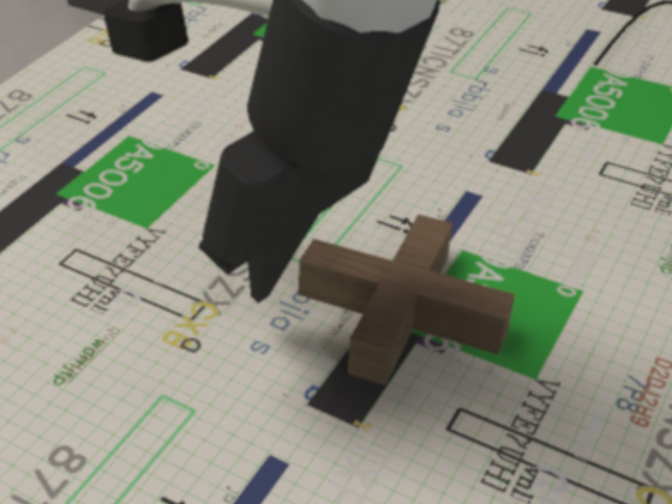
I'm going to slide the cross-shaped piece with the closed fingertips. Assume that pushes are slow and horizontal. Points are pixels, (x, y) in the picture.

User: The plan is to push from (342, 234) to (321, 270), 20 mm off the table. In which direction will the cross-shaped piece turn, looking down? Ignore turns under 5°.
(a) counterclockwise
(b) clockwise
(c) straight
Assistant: a

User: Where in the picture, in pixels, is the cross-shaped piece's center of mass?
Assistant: (402, 294)

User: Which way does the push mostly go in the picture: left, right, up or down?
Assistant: down
